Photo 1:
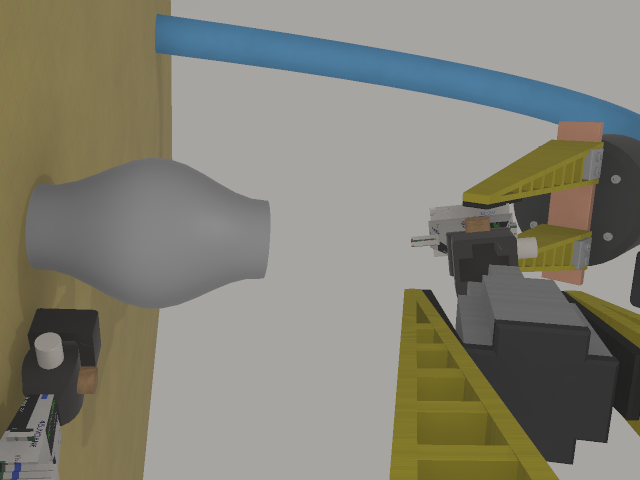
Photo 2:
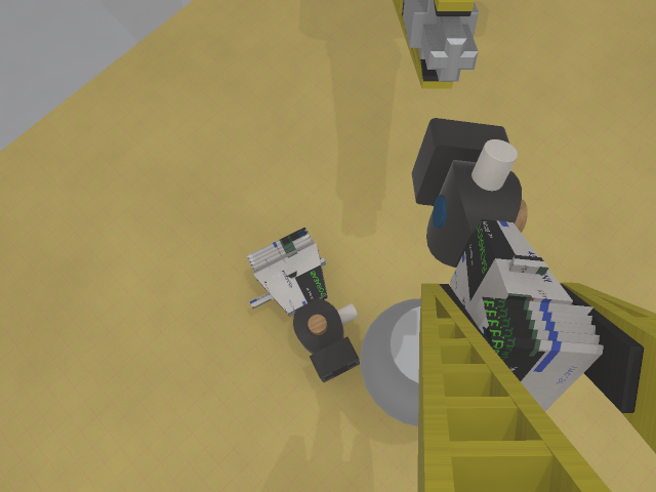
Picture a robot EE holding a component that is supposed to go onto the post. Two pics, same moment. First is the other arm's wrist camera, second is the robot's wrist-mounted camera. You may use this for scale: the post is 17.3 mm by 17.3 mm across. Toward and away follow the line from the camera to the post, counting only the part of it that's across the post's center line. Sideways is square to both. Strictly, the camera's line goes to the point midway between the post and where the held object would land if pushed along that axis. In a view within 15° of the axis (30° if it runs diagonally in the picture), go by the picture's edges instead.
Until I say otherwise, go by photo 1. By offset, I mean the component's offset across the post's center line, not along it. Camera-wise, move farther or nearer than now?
Nearer

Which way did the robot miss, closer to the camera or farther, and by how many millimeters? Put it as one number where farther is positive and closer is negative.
+8 mm

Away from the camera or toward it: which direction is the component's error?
Away from the camera.
